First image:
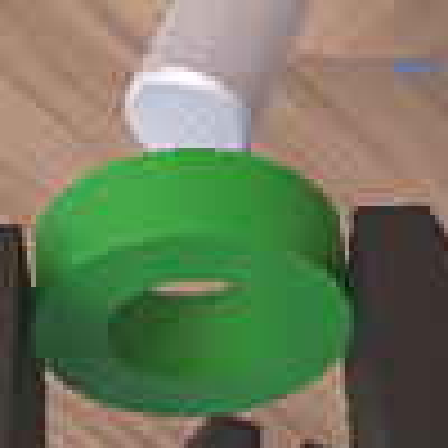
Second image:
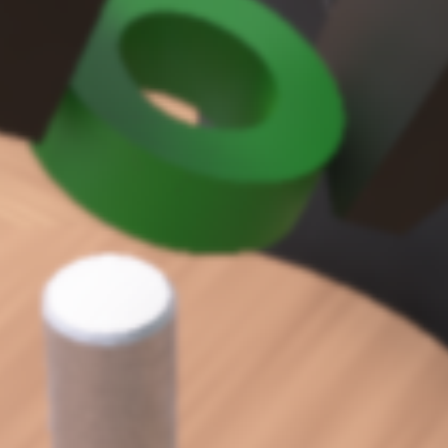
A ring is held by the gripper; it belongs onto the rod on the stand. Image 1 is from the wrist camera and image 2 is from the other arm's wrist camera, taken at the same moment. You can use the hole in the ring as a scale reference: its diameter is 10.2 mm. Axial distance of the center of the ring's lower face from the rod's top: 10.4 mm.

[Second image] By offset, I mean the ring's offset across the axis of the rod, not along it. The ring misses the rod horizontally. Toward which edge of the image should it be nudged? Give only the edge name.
left
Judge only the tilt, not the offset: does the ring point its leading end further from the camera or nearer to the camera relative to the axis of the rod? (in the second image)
Further
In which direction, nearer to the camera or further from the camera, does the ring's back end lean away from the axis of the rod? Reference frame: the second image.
Nearer
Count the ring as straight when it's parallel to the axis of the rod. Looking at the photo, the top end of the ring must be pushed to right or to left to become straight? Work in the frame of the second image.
left
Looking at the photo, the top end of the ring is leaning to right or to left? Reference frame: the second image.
right
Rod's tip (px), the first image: (185, 127)
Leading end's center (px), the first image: (188, 244)
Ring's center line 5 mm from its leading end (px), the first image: (191, 312)
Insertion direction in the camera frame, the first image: [0.31, -0.71, 0.63]
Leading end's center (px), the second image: (162, 149)
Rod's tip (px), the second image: (109, 293)
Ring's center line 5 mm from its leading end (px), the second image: (191, 87)
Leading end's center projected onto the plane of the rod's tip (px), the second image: (163, 283)
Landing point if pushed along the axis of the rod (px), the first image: (239, 129)
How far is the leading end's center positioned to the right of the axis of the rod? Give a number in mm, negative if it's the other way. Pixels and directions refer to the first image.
3.2
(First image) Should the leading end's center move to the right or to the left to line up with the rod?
Left
